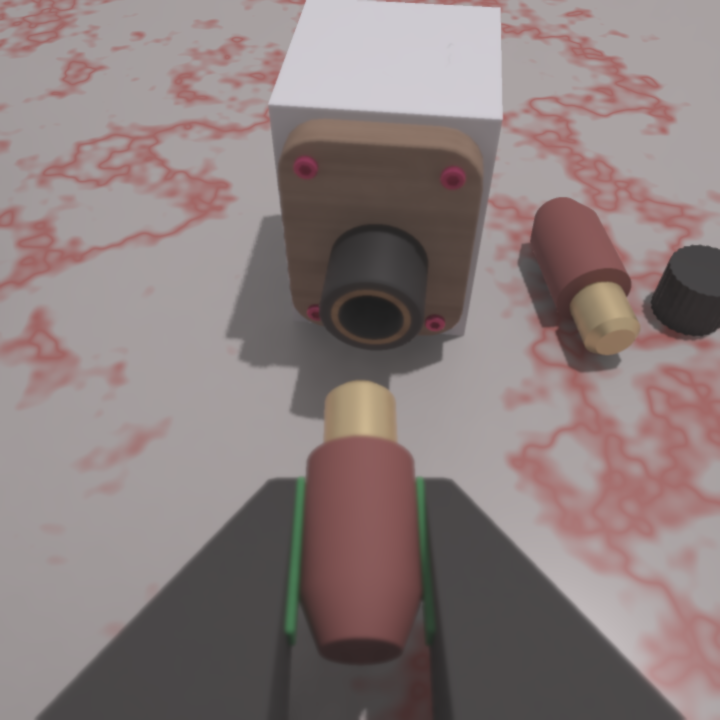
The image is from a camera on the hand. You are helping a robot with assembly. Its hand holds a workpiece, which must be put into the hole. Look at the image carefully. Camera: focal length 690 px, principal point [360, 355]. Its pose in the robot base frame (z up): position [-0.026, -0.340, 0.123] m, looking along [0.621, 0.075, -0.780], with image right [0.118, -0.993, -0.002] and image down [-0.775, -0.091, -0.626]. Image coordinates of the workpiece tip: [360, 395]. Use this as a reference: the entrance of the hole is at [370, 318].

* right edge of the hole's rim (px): [403, 322]
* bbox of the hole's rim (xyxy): [337, 294, 404, 339]
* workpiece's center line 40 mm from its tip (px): [360, 632]
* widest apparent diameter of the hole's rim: 67 px
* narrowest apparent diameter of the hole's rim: 44 px
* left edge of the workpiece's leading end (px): [336, 394]
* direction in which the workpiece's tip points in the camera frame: [0.00, -0.76, 0.65]
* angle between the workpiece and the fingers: 6°
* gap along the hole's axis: 16 mm
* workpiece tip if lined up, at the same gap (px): [360, 389]
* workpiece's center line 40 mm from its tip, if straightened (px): [325, 634]
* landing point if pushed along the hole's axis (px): [370, 324]
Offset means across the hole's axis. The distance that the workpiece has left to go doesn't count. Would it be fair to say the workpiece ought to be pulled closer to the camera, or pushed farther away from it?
pulled
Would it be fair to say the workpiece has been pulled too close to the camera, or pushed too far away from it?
pushed
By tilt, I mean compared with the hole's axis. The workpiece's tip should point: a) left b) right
b
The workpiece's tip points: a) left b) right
a
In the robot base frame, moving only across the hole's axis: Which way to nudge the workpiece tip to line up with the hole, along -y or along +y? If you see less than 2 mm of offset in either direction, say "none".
none
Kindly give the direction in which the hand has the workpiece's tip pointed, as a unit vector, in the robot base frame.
[0.99, 0.12, -0.04]
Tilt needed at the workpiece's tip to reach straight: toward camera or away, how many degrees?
Toward, 3°
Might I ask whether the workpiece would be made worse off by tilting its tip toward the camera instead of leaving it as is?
No
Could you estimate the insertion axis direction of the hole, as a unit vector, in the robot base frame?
[1.00, 0.00, 0.00]
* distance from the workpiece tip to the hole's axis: 2 mm
